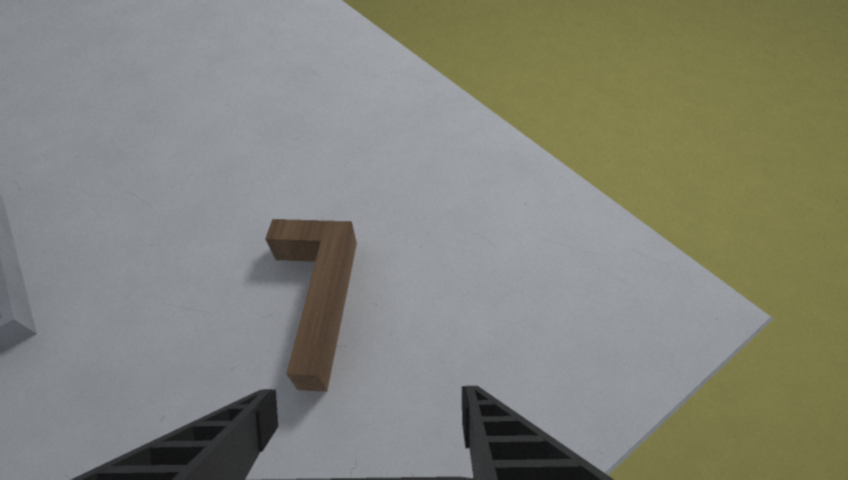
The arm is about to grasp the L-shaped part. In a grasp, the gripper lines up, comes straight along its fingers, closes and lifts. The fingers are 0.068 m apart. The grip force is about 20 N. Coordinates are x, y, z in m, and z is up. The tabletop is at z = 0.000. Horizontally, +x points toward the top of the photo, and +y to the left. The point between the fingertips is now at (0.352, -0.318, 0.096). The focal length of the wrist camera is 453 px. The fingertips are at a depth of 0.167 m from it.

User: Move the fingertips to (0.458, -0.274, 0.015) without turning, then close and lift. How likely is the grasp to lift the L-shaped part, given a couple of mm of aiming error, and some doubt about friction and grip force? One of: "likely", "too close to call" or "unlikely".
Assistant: likely

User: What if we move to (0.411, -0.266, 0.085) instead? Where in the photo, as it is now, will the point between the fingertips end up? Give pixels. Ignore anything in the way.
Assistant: (273, 289)

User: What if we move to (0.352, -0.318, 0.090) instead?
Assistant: (371, 411)
